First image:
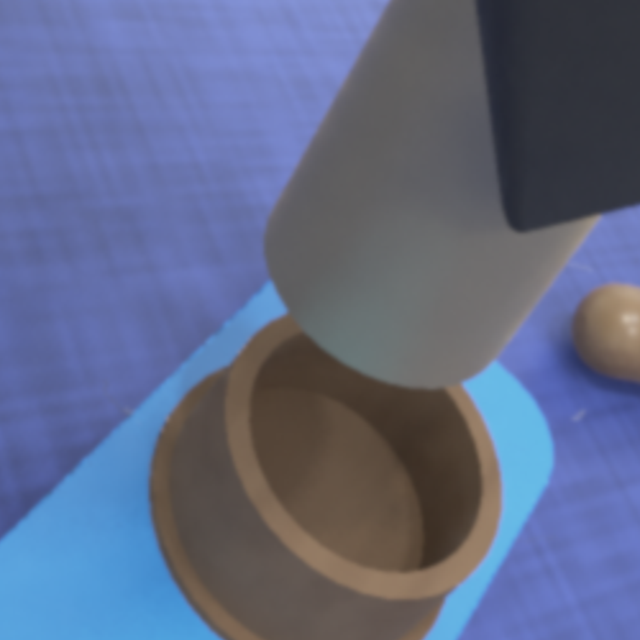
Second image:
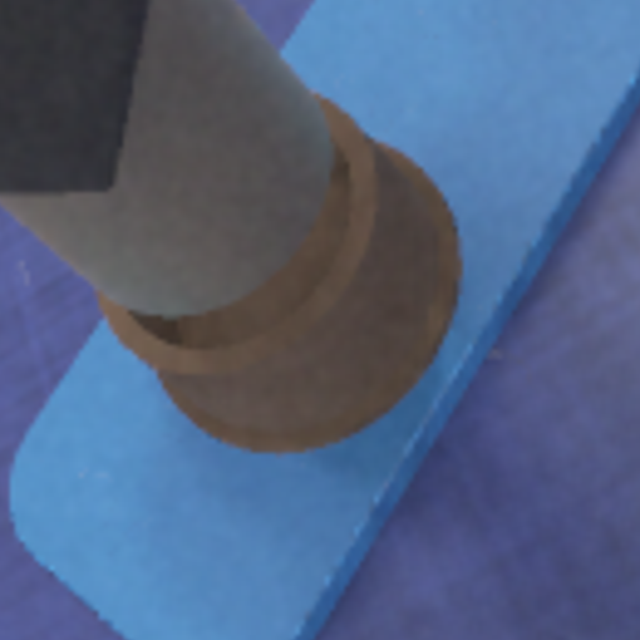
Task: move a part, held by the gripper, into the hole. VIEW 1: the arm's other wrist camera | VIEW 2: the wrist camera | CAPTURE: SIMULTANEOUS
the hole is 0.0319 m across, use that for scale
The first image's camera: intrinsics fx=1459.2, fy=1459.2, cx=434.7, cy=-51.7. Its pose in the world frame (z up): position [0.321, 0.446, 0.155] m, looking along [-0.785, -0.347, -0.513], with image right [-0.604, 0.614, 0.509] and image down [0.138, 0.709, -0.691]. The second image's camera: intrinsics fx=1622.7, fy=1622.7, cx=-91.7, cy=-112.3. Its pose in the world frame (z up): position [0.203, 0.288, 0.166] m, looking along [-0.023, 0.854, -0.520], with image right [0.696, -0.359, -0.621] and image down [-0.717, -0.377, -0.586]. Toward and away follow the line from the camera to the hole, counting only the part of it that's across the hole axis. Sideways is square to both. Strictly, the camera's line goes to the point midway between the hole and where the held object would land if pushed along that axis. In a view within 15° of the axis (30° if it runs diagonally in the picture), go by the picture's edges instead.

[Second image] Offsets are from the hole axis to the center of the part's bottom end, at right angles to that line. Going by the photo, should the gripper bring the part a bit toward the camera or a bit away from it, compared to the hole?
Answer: A bit away from the camera, 11.1 mm.

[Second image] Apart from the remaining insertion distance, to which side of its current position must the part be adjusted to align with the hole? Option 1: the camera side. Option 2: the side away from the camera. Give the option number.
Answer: 2

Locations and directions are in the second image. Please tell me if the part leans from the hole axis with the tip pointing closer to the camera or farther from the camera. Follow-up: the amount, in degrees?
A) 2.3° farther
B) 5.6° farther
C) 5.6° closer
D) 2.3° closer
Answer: B

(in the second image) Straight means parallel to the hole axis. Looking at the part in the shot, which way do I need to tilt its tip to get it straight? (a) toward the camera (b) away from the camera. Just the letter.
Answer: a
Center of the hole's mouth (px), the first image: [369, 442]
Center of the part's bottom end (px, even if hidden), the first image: [381, 285]
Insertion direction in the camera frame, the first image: [-0.51, 0.69, 0.51]
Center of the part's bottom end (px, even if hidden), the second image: [201, 187]
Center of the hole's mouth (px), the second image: [227, 222]
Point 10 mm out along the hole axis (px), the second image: [182, 180]
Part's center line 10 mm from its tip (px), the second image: [157, 142]
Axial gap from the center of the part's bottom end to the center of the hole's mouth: 18.4 mm
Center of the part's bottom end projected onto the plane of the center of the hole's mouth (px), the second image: [288, 268]
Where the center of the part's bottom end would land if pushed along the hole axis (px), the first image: [307, 371]

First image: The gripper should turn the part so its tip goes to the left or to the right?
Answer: So the tip goes to the left.

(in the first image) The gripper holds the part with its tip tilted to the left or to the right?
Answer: The tip is tilted to the right.
